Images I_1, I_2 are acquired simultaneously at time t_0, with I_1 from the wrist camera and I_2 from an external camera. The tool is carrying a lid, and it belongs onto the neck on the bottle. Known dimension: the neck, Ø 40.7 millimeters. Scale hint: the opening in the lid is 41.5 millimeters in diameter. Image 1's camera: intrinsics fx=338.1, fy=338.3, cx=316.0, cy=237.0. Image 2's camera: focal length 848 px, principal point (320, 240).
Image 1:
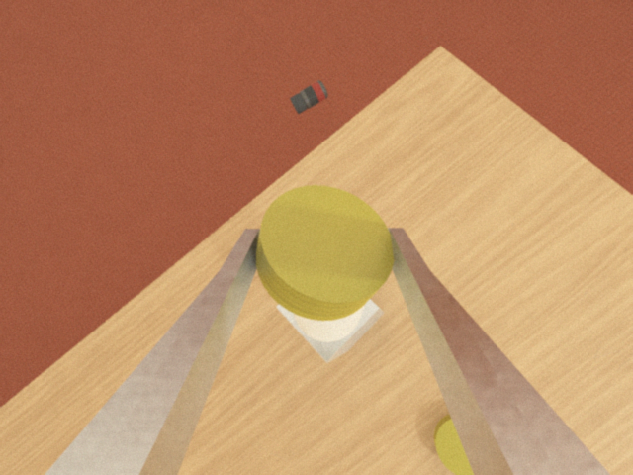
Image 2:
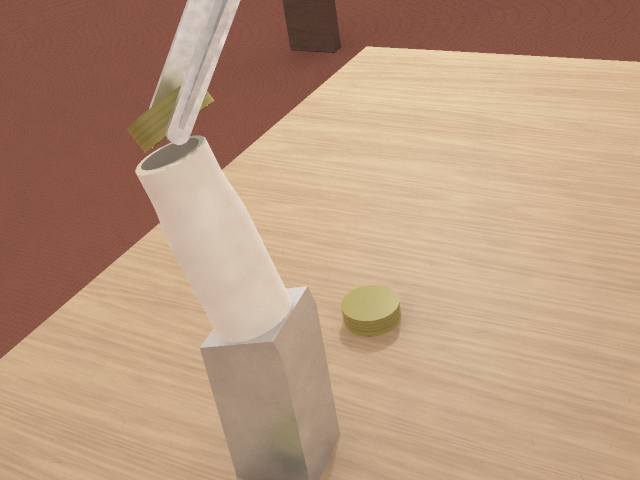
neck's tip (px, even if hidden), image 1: (325, 245)
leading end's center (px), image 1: (318, 260)
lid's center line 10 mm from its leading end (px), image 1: (325, 246)
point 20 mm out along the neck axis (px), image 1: (324, 222)
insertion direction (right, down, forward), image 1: [0.04, 0.42, 0.91]
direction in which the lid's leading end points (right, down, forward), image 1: [-0.24, 0.54, 0.80]
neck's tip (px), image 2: (169, 153)
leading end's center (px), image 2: (179, 126)
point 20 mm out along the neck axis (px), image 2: (152, 120)
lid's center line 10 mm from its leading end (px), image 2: (167, 111)
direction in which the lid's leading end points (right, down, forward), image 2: [0.59, 0.78, 0.19]
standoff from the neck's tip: 10.8 mm
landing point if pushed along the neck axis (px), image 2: (189, 145)
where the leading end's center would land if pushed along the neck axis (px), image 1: (319, 270)
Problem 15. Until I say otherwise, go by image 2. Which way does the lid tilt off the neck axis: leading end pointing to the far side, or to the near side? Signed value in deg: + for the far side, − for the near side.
-15
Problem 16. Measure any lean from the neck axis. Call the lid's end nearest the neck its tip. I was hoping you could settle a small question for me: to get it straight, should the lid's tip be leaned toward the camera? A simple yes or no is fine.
No
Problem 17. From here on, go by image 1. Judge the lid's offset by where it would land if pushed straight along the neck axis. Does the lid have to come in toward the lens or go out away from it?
out
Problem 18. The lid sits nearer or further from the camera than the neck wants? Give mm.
Nearer, 10.6 mm.
